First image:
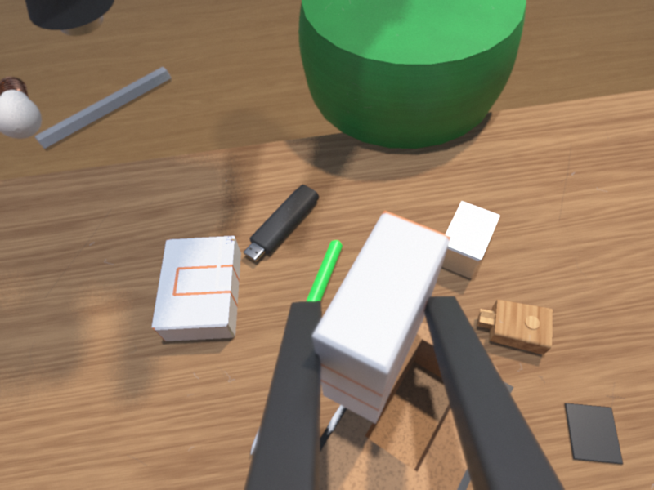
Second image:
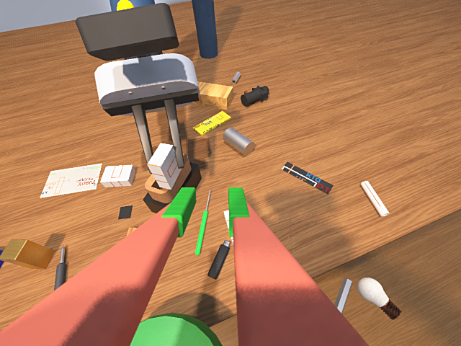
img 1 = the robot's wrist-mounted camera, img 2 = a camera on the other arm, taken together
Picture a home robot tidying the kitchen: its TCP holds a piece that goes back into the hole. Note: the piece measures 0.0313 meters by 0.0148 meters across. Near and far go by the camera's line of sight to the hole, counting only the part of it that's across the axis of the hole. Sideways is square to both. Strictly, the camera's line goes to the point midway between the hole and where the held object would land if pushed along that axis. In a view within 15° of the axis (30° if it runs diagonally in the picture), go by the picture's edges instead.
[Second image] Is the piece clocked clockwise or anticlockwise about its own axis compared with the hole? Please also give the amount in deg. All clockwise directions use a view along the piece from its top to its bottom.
Anticlockwise, 6 degrees
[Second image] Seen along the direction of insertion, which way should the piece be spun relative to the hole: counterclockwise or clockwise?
It should be spun clockwise.
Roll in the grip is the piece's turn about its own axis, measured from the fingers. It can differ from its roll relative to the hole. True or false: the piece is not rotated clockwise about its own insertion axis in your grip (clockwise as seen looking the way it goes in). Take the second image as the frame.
False
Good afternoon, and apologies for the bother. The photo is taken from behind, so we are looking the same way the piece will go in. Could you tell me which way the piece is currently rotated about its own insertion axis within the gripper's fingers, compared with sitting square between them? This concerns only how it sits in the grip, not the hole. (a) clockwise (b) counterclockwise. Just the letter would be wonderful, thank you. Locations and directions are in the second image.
a
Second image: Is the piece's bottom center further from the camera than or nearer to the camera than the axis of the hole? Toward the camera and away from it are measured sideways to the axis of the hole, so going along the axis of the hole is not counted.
Nearer
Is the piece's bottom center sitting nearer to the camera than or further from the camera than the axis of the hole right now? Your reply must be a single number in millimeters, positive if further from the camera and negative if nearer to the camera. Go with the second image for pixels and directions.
-12.5
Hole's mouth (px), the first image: (419, 400)
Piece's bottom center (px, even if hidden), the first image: (375, 356)
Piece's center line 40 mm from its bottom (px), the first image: (384, 290)
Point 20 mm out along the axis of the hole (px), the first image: (430, 380)
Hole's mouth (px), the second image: (163, 178)
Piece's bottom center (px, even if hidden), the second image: (171, 178)
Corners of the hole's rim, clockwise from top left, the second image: (164, 167), (174, 170), (161, 190), (150, 186)
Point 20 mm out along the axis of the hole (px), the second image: (158, 168)
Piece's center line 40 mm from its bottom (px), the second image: (161, 156)
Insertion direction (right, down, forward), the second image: [0.04, 0.58, 0.81]
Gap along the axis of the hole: 9.1 mm
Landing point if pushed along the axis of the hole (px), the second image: (173, 182)
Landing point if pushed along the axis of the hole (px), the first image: (373, 367)
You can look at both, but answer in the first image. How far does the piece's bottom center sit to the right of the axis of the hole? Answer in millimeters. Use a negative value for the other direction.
-14.7
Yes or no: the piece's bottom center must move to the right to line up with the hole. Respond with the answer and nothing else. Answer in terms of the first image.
Yes
